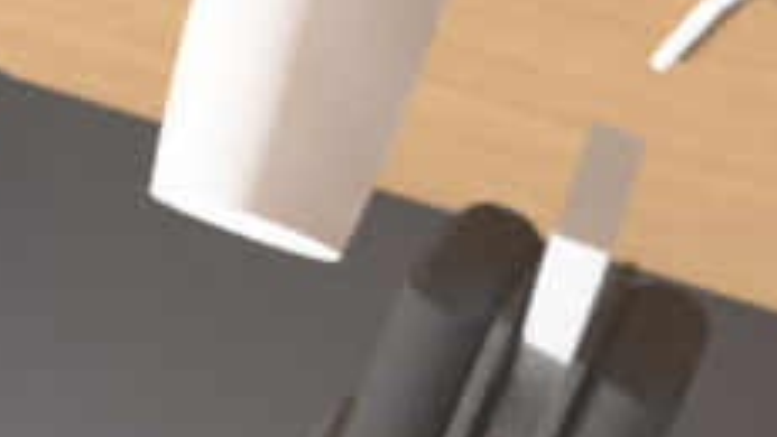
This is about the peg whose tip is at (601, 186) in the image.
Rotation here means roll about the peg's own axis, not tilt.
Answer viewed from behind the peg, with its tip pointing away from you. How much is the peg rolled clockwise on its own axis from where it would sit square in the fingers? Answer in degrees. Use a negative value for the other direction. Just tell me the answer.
7

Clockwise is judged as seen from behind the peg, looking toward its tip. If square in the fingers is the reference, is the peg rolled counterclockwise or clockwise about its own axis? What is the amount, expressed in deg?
Clockwise, 7°

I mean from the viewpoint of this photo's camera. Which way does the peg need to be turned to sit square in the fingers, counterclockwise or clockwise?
Clockwise

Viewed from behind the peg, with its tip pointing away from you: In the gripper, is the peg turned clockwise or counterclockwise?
Clockwise
